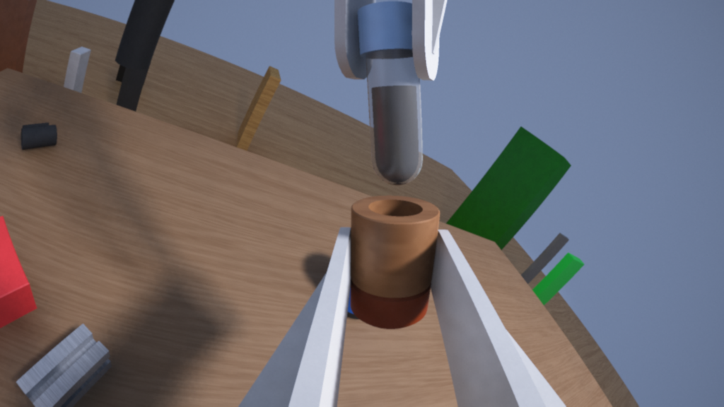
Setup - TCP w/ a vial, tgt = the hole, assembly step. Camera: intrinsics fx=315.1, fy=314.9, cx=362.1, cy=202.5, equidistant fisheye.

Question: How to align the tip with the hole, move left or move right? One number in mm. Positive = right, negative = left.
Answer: 0
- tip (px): (397,184)
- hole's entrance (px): (395,207)
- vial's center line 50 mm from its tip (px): (390,29)
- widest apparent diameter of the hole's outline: 54 px
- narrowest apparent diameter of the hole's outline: 16 px
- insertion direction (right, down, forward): [-0.02, 0.96, 0.30]
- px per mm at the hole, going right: 3.0
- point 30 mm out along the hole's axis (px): (400,116)
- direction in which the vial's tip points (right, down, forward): [0.06, 0.95, 0.29]
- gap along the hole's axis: 8 mm
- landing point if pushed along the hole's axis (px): (396,207)
